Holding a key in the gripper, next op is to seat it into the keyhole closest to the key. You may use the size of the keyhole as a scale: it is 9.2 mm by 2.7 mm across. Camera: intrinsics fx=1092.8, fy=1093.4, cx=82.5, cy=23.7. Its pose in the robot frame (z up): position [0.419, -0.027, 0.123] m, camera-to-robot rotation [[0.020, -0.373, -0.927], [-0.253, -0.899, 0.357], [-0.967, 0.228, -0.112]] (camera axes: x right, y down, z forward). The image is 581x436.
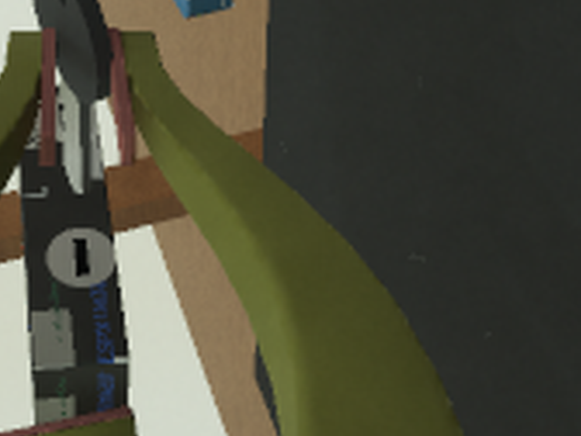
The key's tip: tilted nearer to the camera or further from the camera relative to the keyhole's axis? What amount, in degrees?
1° further

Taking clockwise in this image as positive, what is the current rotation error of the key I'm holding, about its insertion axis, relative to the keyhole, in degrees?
-21°

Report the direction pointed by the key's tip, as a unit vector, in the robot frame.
[-0.92, -0.40, 0.06]
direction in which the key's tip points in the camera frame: [0.02, 0.71, 0.70]

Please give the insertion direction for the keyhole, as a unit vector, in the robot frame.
[-0.91, -0.41, 0.09]
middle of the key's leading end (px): [77, 185]

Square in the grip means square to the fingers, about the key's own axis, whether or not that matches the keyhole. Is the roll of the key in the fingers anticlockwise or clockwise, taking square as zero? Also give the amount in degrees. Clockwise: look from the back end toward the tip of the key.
25° anticlockwise
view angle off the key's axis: 37°
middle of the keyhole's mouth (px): [81, 257]
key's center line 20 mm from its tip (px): [74, 116]
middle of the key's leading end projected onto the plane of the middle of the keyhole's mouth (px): [77, 267]

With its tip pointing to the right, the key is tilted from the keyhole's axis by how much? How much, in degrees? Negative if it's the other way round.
2
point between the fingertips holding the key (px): [81, 40]

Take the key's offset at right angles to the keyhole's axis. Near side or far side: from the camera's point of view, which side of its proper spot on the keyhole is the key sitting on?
Near side

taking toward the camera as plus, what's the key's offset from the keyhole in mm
+2.6 mm
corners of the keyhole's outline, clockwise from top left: [73, 239], [86, 238], [90, 275], [76, 276]
